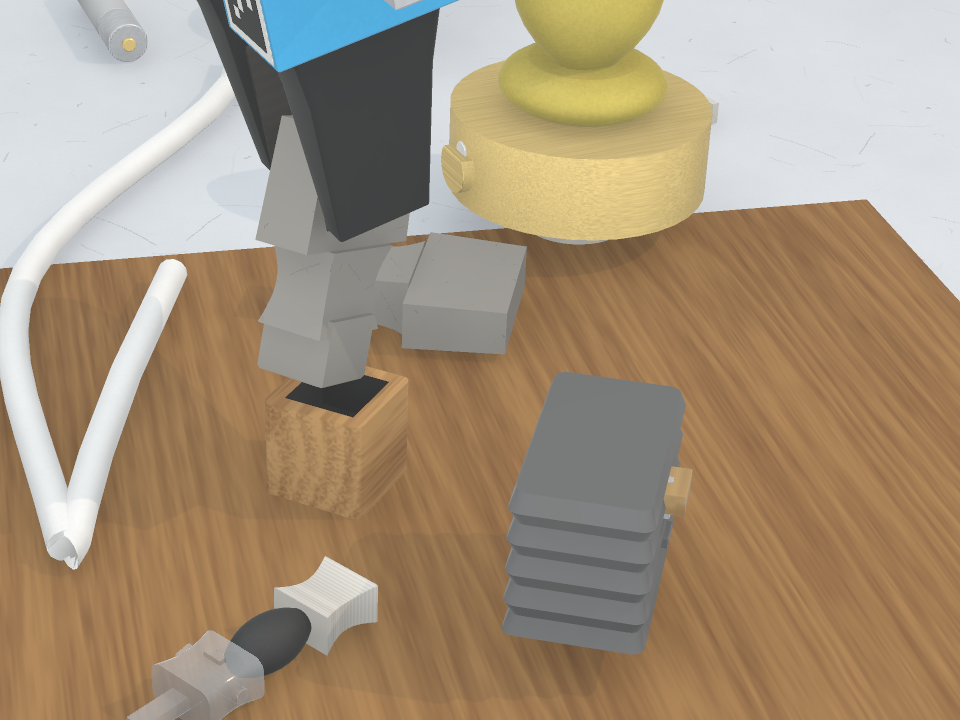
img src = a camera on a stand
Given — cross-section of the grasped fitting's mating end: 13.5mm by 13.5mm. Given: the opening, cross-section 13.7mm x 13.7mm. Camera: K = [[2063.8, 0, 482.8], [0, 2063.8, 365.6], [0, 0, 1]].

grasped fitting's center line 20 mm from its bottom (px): x=329, y=261
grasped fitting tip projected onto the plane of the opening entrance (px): x=310, y=411
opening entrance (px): x=337, y=389
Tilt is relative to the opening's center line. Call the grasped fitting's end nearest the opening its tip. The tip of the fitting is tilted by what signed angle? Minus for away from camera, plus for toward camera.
+16.1°
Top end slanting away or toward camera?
away
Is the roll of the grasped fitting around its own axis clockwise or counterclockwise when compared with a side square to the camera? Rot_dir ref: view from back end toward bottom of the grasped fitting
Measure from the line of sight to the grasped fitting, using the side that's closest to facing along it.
clockwise
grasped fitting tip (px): x=310, y=373
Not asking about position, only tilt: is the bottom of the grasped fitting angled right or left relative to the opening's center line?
left
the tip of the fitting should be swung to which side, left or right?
right
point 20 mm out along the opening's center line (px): x=337, y=290
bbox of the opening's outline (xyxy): [284, 363, 389, 417]
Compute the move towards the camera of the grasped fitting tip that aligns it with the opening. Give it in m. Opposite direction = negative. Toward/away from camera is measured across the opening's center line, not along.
-0.0072
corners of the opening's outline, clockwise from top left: x=284, y=397, x=322, y=363, x=389, y=381, x=353, y=417
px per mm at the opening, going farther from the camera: 2.9
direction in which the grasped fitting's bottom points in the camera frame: [-0.18, 0.95, 0.24]
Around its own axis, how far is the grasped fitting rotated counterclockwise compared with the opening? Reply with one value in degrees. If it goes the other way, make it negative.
-5.4
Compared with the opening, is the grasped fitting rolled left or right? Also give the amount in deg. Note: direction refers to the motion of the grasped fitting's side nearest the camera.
left, 5.4°
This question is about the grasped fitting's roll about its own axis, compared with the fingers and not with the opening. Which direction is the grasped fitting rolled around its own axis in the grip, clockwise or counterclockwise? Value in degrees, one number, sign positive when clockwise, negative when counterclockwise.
-27.3
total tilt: 18.6°
